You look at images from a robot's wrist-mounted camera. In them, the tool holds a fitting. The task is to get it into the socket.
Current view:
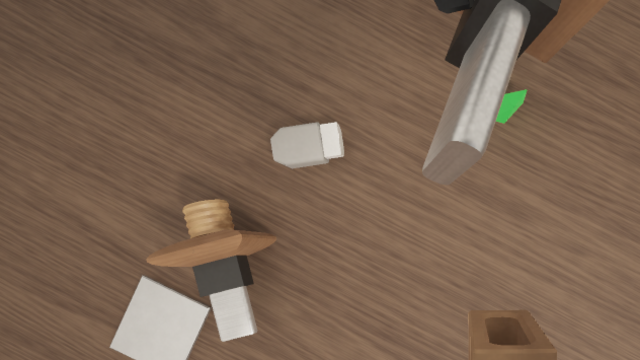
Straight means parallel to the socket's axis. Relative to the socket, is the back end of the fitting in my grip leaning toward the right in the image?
Yes
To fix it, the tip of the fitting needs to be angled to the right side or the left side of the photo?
It needs to be angled to the right side.
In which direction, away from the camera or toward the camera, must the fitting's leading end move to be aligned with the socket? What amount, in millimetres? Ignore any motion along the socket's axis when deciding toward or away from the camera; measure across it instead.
toward, 0.3 mm
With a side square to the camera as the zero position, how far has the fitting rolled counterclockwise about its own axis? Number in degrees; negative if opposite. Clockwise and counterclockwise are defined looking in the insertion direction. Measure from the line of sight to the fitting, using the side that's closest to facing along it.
11.7
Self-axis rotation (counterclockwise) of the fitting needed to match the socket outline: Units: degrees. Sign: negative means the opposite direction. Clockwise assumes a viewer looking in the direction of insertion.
-18.4
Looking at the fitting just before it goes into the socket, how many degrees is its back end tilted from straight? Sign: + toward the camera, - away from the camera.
-20.7°
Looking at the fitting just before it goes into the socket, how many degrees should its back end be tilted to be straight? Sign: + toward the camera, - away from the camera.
+20.7°
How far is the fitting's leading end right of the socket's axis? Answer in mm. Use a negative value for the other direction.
-8.3
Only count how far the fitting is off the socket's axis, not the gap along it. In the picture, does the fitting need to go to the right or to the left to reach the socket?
It needs to go to the right.
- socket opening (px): [505, 326]
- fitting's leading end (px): [449, 165]
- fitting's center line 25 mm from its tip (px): [497, 28]
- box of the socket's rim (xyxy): [484, 313, 530, 343]
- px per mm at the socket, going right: 6.7
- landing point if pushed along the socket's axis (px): [450, 325]
